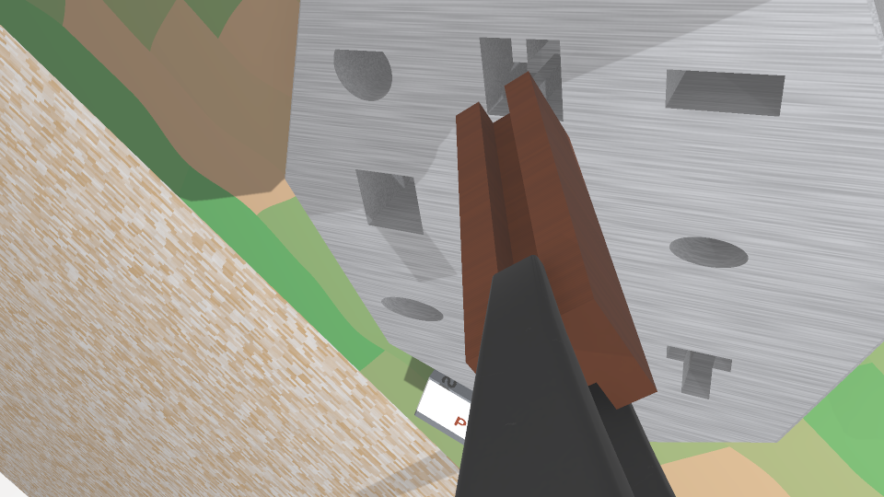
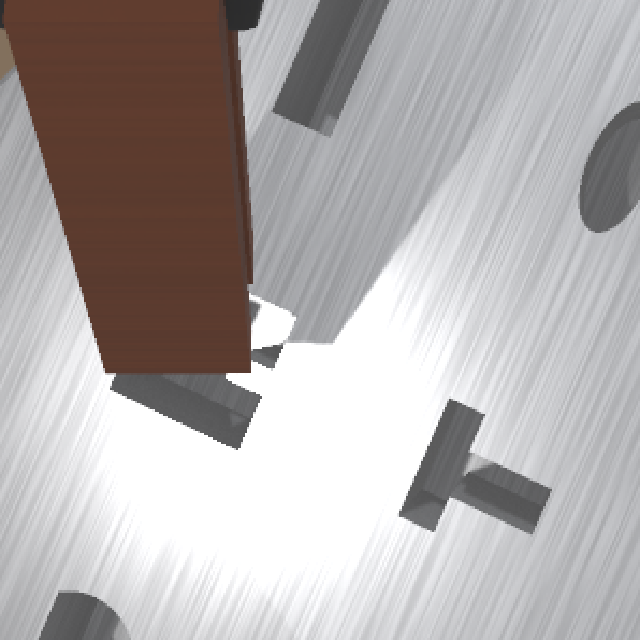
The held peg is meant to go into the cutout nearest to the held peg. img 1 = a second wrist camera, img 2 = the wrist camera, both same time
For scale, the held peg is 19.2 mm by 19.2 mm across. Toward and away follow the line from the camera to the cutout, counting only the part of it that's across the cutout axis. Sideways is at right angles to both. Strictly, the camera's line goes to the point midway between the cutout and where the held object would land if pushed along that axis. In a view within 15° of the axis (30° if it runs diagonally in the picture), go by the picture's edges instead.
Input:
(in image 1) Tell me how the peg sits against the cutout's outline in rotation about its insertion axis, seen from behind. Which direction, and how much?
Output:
Counterclockwise, 26.2 degrees

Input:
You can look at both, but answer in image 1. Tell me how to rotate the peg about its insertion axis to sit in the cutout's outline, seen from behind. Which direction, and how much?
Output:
Clockwise, 26.2 degrees

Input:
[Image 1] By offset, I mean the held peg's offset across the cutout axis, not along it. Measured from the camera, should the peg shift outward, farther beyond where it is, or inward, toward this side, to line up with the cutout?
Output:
Outward

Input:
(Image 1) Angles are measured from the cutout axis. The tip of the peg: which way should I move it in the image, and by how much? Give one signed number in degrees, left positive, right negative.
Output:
-18.6°

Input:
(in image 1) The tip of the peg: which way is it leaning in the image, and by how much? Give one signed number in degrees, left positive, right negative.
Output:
18.6°

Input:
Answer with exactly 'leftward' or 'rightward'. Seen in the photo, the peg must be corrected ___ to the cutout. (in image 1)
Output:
leftward

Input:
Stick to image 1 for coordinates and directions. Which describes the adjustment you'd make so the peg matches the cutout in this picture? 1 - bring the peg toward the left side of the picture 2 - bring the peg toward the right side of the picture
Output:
1

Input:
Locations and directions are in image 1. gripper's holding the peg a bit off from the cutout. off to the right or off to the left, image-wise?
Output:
to the right

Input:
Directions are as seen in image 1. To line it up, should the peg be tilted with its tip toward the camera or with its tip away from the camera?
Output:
Tilt it 20.4° with its tip toward the camera.
